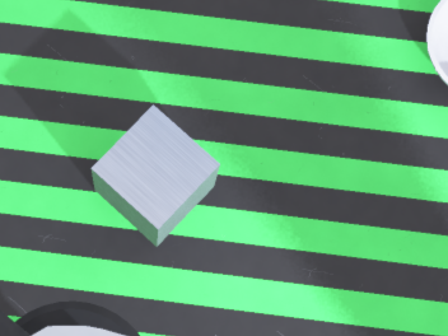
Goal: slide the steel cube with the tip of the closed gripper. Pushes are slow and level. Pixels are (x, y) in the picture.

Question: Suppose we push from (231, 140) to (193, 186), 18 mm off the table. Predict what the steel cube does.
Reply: It slides, and turns clockwise by about 30° (seen from above).
